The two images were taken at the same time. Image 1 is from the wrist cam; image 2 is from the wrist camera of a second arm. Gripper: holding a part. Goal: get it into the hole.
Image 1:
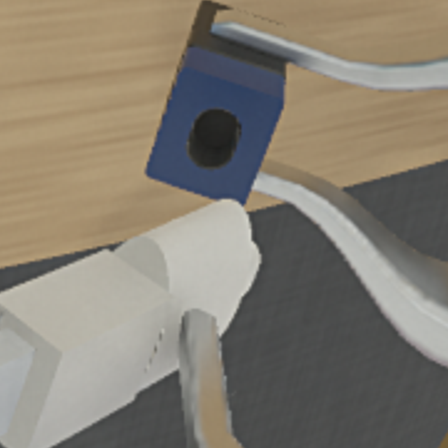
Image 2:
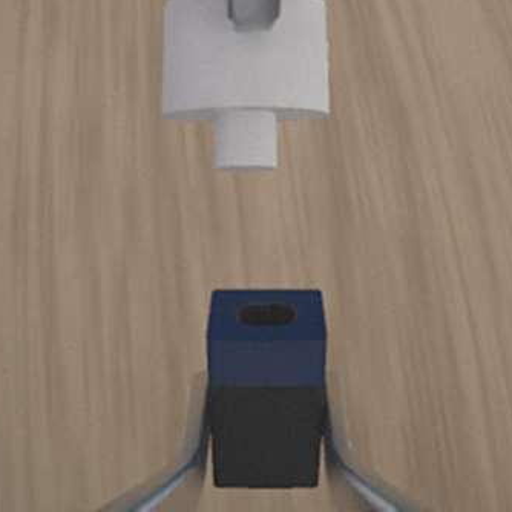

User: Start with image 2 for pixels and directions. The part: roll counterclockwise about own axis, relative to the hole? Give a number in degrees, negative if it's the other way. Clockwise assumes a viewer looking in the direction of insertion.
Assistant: 0
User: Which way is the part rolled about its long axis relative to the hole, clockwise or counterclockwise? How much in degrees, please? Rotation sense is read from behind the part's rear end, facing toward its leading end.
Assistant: 0°
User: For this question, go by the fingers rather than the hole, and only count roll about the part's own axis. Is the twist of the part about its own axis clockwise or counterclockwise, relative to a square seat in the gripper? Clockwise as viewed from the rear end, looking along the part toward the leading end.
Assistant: Clockwise
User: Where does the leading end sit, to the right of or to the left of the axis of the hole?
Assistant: Left
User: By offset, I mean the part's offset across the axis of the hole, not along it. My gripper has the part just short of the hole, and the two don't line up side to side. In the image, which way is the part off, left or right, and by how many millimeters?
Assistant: Left, 2.5 mm
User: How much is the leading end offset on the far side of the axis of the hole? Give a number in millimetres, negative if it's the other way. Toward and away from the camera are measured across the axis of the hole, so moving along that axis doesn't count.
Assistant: -5.5
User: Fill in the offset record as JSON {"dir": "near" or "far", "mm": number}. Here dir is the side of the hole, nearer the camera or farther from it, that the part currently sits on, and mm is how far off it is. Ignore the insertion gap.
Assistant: {"dir": "near", "mm": 5.5}
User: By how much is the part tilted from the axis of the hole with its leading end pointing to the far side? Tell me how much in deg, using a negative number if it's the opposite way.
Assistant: -30
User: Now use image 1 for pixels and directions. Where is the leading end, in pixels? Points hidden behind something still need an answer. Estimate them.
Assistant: [238, 265]
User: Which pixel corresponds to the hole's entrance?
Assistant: [213, 139]
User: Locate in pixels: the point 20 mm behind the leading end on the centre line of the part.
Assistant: [120, 325]
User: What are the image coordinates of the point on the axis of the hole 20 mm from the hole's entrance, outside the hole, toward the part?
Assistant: [197, 217]
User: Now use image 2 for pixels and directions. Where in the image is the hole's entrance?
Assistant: [266, 313]
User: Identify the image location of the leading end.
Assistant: [245, 168]
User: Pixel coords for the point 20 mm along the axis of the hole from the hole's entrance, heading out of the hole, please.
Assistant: [266, 173]
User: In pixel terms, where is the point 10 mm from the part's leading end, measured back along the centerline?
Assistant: [245, 83]
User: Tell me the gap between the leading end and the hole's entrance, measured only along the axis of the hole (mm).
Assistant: 22.8
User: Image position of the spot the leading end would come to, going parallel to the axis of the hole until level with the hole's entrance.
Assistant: [247, 336]
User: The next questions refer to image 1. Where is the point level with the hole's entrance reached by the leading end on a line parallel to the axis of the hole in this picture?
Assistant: [250, 170]
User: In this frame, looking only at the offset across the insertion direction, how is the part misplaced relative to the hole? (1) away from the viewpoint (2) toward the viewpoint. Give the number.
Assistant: 1
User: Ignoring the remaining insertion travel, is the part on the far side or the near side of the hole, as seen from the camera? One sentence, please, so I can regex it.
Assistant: It is on the far side.
